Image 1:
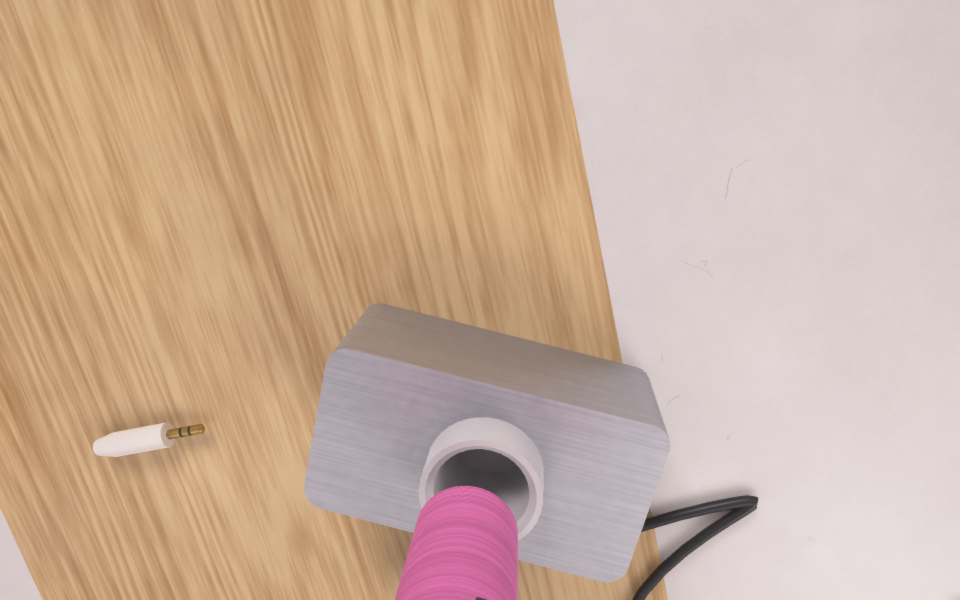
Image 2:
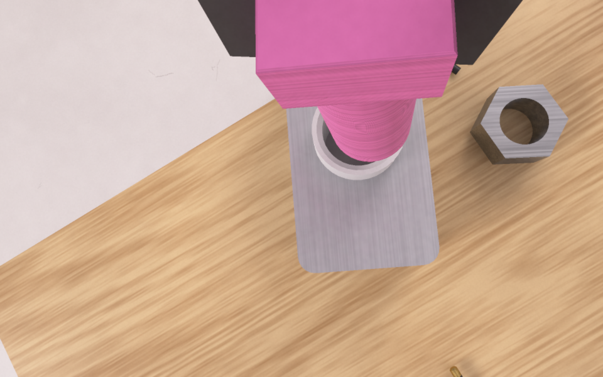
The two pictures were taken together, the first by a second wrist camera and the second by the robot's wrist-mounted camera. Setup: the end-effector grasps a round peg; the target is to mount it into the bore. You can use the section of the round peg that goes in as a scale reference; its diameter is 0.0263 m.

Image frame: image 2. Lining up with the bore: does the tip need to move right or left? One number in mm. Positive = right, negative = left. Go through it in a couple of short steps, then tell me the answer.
Tip at (370, 122), bore at (358, 128)
Gap along the axis ≈ 13.5 mm
Pushed straight in, it lands at (367, 132)
Its miss has a component of 8.8 px right
Scale that way ≈ 2.79 px/mm
Offset = 8.8 / 2.79 = 3.2 mm
Answer: -3.2

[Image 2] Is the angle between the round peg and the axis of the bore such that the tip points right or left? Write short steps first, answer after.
Tip at (370, 122)
50 mm back along its center line: (362, 66)
If it were straight, that would be at (386, 66)
The difference has a component of 23.5 px left
At about 4.5 px/mm, that's 23.5 / 4.5 = 5.2 mm
Its tail end leans asin(5.2 / 50) = 6° that way, so its tip points right
Answer: right

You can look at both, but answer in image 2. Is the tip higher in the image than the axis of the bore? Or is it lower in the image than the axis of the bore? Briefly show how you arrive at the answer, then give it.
Tip at (370, 122), bore at (358, 128)
Gap along the axis ≈ 13.5 mm
Pushed straight in, it lands at (367, 132)
Its miss has a component of 3.9 px down in the image
Scale that way ≈ 2.71 px/mm
Offset = 3.9 / 2.71 = 1.4 mm
Answer: lower
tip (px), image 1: (466, 533)
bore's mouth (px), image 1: (480, 496)
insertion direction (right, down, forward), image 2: [0.09, 0.11, 0.99]
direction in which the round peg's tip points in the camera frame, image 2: [0.19, 0.12, 0.97]
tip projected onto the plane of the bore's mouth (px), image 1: (471, 504)

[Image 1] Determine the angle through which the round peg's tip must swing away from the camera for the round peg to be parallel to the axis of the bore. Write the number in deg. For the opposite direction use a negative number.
-6
